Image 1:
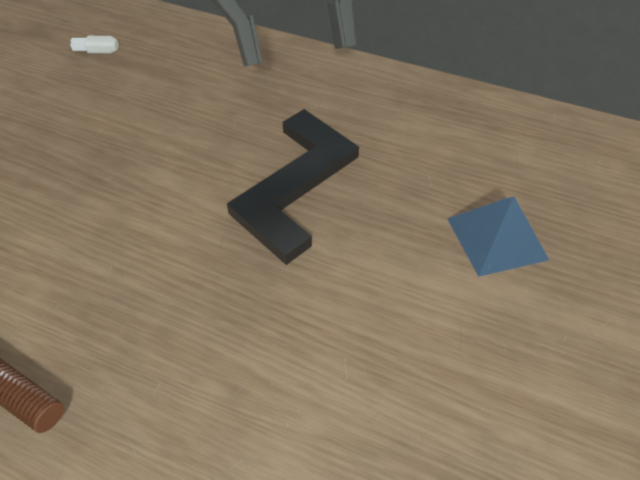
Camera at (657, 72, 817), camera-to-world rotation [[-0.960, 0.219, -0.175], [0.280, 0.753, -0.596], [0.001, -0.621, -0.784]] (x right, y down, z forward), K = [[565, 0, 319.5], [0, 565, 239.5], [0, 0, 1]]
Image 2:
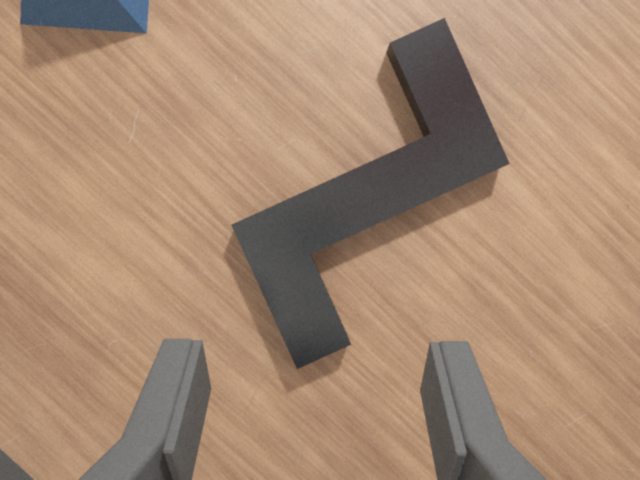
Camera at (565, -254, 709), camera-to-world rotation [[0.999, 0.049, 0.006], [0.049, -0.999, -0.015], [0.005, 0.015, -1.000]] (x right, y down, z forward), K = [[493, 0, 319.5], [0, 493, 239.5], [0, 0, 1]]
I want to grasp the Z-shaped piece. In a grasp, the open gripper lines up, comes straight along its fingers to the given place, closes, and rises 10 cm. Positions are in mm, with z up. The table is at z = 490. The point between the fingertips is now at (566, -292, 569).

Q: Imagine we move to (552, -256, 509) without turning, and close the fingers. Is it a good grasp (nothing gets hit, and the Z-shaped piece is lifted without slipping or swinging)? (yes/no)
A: no

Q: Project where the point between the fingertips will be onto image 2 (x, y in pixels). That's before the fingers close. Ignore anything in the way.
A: (284, 236)

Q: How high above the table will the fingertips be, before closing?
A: 19 mm

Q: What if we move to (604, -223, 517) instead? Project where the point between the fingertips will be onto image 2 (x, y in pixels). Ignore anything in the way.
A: (421, 158)

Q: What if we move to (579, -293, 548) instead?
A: (354, 352)
